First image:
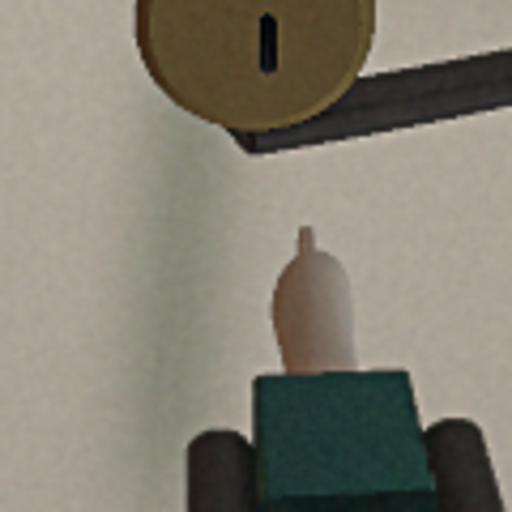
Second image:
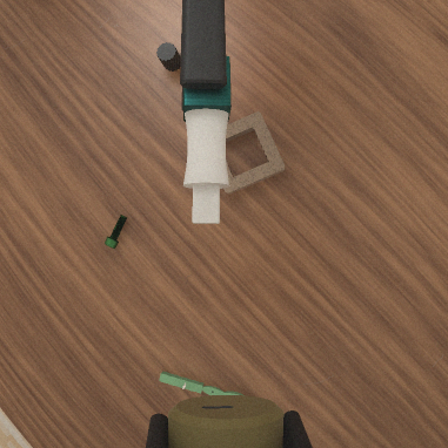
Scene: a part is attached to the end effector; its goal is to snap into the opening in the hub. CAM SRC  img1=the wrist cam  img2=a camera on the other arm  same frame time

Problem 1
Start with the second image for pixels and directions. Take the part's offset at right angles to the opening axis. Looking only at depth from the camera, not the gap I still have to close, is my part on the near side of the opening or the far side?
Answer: It's on the near side.

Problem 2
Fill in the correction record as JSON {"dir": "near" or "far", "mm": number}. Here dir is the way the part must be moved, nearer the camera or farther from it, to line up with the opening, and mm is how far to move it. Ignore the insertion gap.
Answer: {"dir": "far", "mm": 2.0}

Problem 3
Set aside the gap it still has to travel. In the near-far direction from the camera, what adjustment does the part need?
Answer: Move it farther from the camera.

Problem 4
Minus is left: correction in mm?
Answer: 3.3 mm
